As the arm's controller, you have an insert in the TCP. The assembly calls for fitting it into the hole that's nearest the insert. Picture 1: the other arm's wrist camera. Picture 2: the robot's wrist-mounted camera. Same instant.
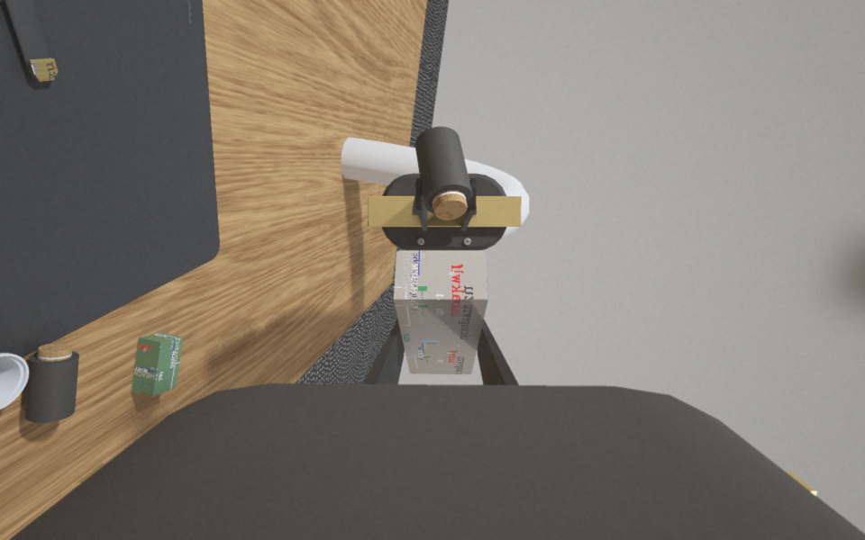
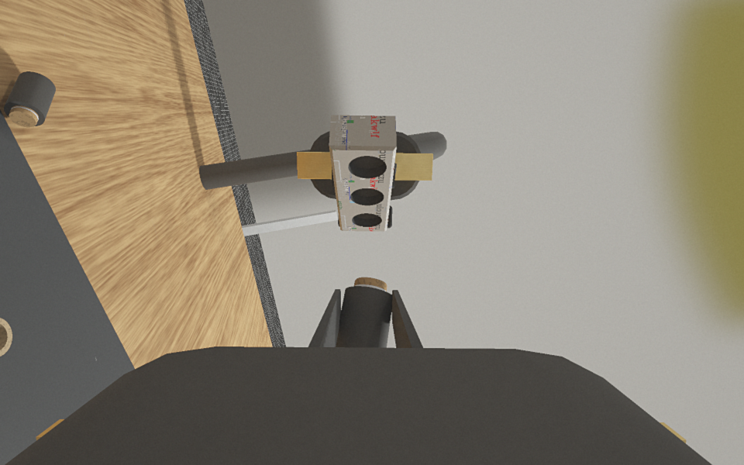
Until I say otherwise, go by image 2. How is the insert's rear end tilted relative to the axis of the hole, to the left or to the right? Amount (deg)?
left, 9°

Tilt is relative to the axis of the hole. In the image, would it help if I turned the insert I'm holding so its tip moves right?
No

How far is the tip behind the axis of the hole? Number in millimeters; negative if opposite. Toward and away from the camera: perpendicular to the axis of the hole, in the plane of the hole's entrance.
1.3
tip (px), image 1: (450, 210)
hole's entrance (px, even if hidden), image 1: (445, 302)
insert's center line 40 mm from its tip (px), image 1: (438, 147)
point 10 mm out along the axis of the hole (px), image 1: (445, 281)
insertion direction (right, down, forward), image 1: [-0.01, 0.87, -0.49]
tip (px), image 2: (371, 282)
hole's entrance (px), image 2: (367, 197)
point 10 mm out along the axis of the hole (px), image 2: (366, 213)
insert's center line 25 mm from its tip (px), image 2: (362, 335)
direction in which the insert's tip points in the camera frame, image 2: [0.16, -0.90, 0.42]
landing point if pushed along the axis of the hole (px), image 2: (371, 198)
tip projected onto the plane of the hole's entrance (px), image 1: (451, 301)

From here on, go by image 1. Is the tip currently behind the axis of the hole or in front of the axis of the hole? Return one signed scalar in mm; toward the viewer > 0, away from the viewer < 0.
1.2
